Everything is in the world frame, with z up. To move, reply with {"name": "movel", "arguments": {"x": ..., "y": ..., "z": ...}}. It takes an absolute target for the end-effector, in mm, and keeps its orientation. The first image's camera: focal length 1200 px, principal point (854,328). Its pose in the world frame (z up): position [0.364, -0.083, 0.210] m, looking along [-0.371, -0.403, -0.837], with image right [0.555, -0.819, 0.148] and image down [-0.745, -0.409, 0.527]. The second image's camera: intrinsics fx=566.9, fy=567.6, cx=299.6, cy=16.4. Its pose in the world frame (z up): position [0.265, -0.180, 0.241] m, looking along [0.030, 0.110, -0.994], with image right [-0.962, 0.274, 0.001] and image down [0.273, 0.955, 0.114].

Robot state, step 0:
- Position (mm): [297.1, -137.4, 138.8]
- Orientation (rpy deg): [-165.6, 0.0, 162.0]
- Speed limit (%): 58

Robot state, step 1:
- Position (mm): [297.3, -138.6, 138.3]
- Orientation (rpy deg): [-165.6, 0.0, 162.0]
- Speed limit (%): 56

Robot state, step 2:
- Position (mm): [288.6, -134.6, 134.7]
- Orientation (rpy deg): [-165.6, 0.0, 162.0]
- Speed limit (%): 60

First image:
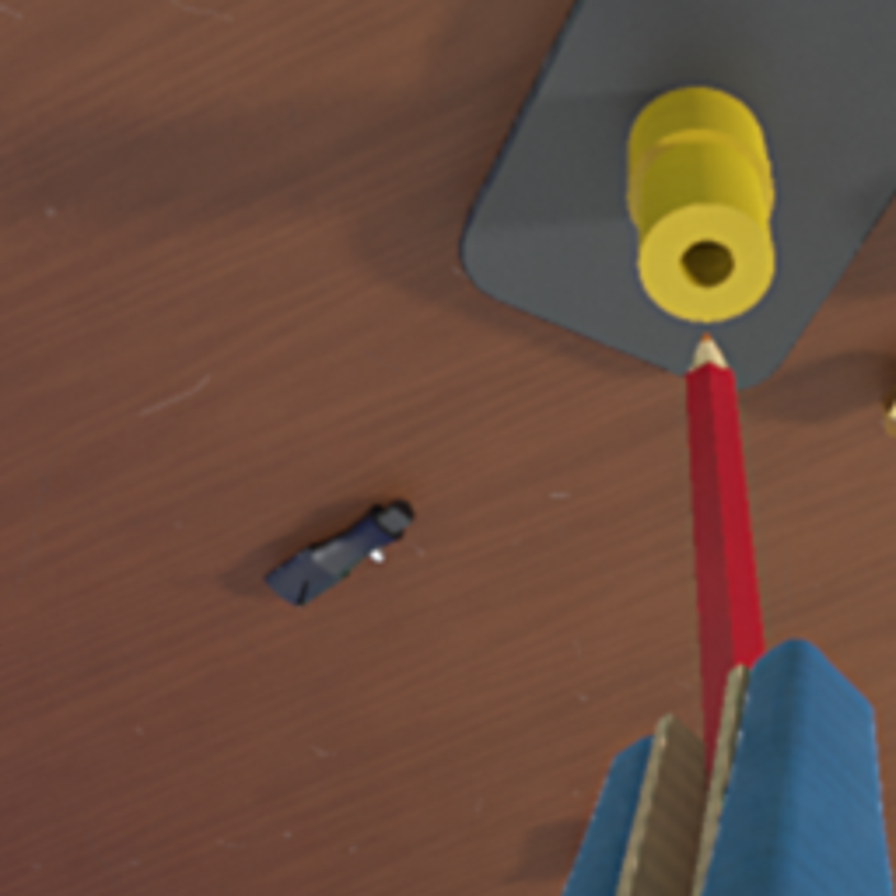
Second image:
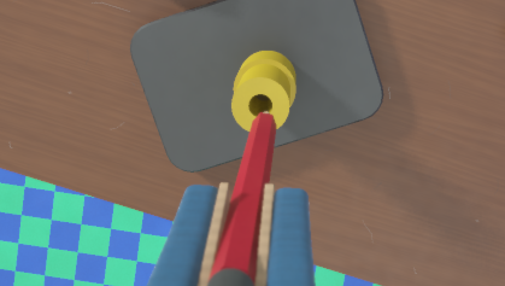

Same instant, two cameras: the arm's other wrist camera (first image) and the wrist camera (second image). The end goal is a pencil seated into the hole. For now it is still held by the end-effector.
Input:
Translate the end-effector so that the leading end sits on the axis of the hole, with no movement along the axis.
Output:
{"name": "movel", "arguments": {"x": 292.1, "y": -133.6, "z": 134.7}}
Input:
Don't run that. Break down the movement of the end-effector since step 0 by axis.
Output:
[-8.5, 2.8, -4.1]
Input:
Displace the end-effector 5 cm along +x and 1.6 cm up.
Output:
{"name": "movel", "arguments": {"x": 338.6, "y": -134.6, "z": 150.7}}
